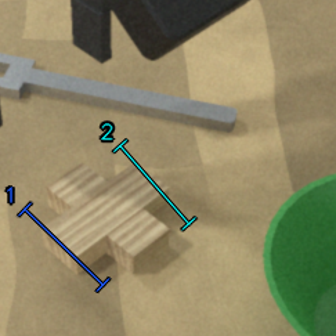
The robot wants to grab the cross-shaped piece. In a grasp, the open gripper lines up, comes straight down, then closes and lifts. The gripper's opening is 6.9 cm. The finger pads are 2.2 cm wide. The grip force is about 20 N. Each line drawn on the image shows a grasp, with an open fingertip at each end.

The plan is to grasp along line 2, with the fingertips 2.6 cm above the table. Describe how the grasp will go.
The fingers miss it, and close on air.
